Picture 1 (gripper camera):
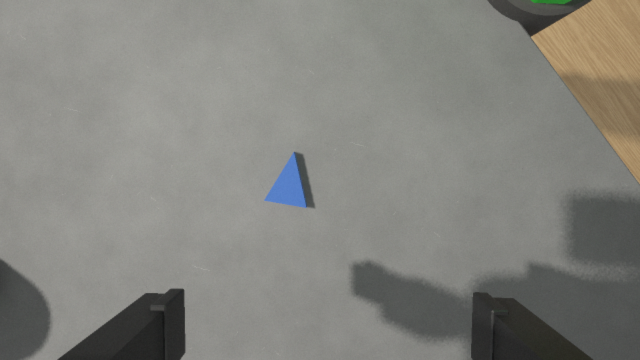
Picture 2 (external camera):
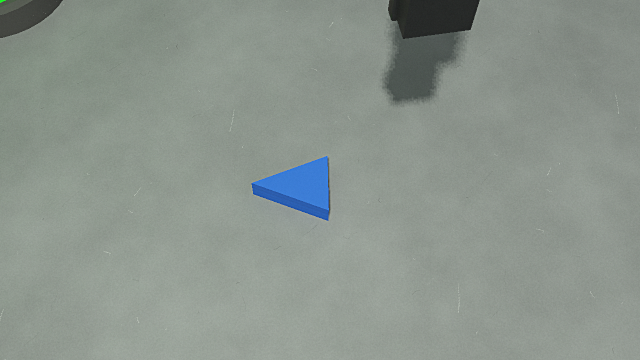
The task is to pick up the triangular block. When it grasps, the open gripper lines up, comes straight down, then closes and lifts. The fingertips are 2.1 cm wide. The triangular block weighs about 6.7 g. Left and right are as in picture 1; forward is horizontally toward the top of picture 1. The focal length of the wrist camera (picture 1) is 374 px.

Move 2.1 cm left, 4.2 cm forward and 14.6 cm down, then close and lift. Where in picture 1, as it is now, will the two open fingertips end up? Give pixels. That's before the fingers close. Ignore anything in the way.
[231, 177] and [368, 178]

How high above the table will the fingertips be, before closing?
0.7 cm

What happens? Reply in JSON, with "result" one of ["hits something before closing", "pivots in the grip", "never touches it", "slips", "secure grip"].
{"result": "secure grip"}
